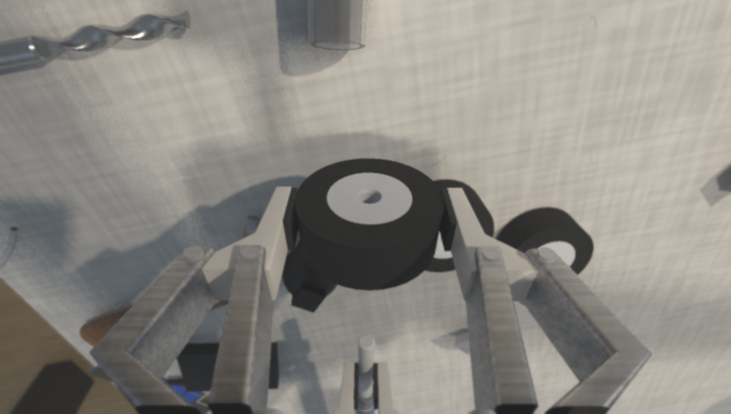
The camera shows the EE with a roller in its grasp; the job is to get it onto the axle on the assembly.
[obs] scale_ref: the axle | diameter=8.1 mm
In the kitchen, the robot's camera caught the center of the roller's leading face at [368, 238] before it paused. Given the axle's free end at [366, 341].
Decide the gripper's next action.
It's lined up and straight, so guide it straight on.
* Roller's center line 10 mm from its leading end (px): [369, 217]
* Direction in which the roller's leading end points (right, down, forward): [-0.01, 0.78, 0.62]
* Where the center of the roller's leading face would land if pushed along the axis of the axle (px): [366, 341]
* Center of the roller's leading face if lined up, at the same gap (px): [368, 238]
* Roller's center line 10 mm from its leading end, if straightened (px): [368, 217]
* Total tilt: 0 degrees
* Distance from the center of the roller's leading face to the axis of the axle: 0.1 mm
